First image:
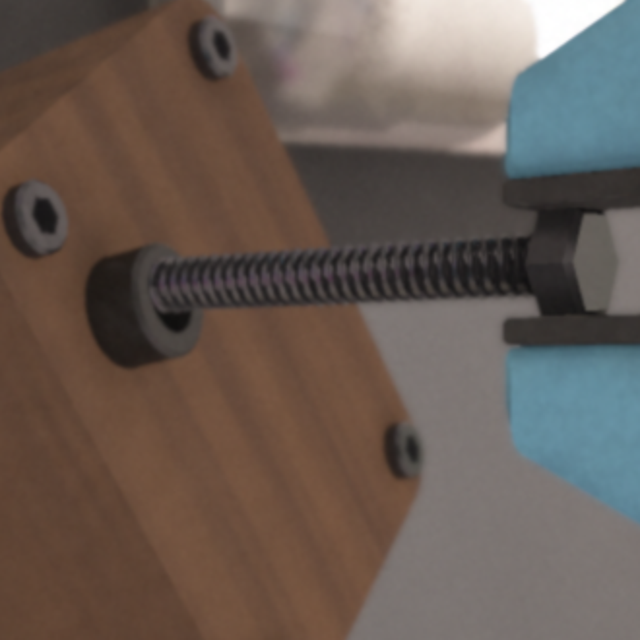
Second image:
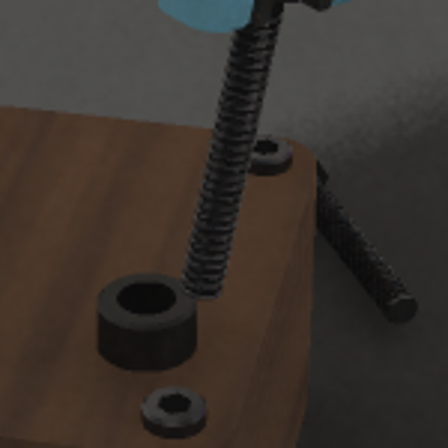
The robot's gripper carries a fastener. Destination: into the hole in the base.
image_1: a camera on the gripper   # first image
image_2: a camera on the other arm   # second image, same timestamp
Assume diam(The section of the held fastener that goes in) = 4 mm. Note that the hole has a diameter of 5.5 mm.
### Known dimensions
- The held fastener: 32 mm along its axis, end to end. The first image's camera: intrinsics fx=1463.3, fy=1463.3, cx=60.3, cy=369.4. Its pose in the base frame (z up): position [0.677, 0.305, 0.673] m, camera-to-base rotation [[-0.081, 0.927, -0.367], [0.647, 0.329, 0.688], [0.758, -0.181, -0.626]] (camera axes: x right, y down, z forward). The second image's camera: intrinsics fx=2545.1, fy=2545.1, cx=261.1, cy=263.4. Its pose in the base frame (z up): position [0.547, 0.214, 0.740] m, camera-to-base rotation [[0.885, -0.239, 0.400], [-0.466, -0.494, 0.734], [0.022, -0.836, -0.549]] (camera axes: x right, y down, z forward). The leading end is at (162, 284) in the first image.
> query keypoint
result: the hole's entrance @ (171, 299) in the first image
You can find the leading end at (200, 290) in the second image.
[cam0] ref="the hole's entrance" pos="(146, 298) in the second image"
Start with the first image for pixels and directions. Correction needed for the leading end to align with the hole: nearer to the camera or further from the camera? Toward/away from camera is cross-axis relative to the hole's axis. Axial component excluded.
Further
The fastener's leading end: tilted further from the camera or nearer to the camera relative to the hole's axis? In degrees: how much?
5.9° further
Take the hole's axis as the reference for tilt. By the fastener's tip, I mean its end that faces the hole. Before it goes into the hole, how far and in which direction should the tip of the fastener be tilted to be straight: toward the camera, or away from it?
5.9° toward the camera
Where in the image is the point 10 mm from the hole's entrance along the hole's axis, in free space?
(281, 270)
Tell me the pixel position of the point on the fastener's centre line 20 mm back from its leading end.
(408, 272)
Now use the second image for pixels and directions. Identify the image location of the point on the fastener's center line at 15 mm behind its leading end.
(232, 140)
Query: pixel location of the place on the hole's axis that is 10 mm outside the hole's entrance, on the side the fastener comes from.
(146, 204)
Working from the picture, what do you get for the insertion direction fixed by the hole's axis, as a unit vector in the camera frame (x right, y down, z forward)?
[-0.02, 0.84, 0.55]
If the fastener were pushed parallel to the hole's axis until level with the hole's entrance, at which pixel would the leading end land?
(199, 327)
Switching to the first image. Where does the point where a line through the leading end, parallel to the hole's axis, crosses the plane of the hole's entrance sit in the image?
(120, 296)
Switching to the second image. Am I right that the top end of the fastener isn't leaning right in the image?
No
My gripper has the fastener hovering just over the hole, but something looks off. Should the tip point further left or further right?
Further right.
